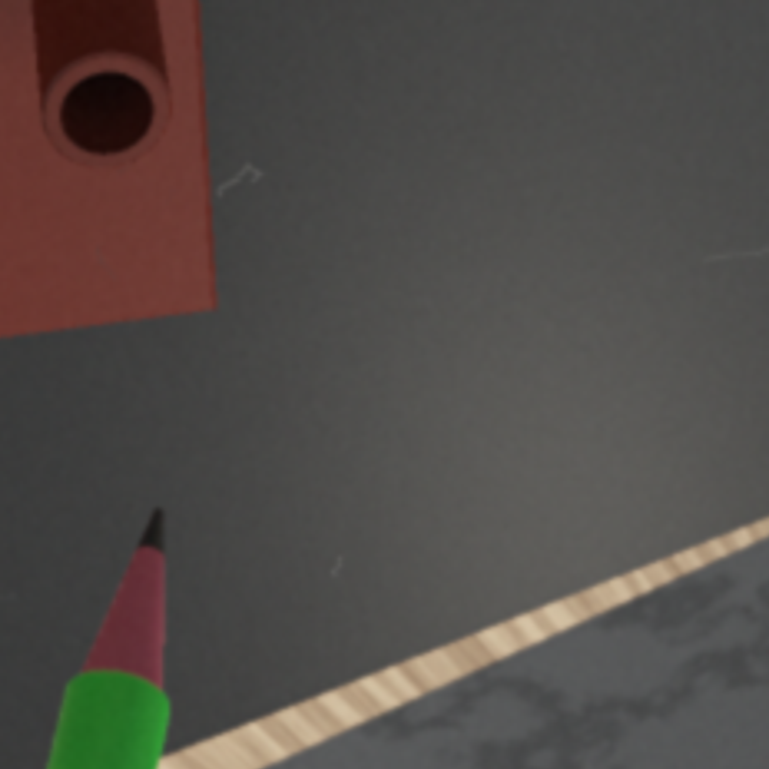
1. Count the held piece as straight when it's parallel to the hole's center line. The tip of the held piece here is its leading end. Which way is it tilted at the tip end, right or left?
right

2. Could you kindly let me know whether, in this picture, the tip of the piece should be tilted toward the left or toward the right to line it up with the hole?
The tip should be tilted toward the left.

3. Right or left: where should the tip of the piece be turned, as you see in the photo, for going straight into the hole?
left

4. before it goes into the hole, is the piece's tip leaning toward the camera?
yes

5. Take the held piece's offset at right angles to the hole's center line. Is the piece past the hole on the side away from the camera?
No

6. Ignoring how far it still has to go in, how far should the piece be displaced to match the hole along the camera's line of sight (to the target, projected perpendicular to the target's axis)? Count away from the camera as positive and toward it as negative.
+1.0 mm

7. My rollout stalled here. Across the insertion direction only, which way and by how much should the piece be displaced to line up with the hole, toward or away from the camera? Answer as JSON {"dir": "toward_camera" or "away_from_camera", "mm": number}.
{"dir": "away_from_camera", "mm": 1.0}
